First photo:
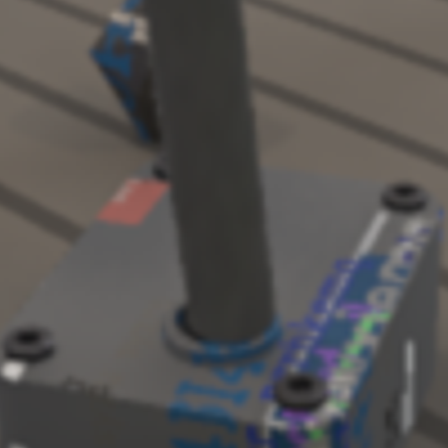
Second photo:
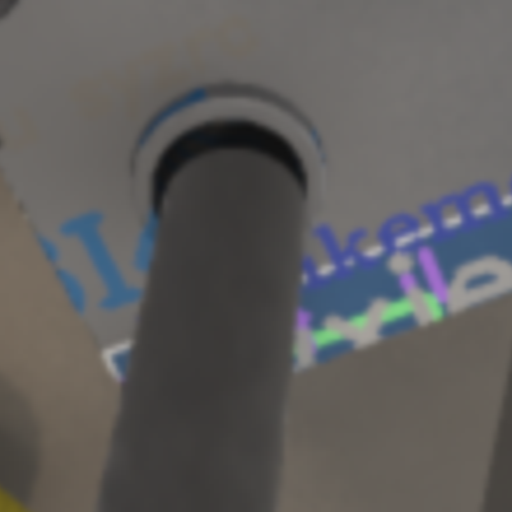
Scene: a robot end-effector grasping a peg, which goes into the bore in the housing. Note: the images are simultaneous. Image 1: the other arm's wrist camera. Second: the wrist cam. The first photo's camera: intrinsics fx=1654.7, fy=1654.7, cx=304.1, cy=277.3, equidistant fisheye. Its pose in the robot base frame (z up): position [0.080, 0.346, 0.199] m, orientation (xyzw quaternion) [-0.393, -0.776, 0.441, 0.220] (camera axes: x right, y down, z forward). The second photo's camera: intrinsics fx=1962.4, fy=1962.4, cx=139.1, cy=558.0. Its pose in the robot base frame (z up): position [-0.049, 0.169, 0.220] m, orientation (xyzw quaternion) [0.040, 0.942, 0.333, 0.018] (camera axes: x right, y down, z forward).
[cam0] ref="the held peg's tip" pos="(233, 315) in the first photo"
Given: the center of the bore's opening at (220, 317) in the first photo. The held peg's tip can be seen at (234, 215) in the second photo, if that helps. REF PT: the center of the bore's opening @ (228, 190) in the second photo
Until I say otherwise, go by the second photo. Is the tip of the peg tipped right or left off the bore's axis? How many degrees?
Right, 6°

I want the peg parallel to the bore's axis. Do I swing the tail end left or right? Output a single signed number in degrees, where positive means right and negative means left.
6

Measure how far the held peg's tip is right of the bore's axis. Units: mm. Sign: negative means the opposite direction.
0.3

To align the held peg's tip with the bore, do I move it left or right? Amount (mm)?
Left, 0.3 mm

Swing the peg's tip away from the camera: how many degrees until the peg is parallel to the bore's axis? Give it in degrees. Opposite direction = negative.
-1

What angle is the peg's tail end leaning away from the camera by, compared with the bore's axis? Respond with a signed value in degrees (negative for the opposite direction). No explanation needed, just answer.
-1

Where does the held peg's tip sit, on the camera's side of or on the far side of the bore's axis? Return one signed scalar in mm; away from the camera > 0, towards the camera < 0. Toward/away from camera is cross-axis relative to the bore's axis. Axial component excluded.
1.6

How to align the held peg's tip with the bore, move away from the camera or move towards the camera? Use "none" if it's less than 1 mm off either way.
Towards

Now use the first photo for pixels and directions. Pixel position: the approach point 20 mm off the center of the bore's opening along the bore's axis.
(215, 169)

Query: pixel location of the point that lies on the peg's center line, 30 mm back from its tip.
(204, 96)

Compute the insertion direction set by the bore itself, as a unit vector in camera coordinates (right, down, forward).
[0.01, 0.86, 0.52]

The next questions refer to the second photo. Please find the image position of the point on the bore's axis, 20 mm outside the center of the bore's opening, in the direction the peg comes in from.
(237, 340)

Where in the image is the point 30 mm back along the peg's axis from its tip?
(196, 454)

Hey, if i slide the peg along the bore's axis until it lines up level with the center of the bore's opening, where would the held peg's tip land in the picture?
(234, 210)

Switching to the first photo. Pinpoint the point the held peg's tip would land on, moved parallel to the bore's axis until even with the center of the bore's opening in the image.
(233, 320)
